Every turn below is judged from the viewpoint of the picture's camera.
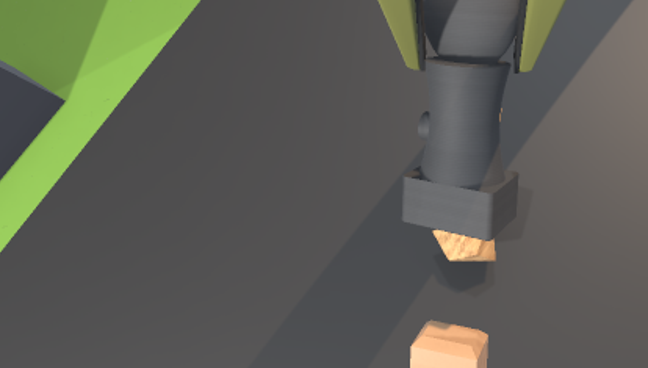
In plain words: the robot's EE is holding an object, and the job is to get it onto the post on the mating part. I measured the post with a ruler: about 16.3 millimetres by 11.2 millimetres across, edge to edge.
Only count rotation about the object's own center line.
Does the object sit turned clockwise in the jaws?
Yes

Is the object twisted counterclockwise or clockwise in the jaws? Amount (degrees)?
24° clockwise
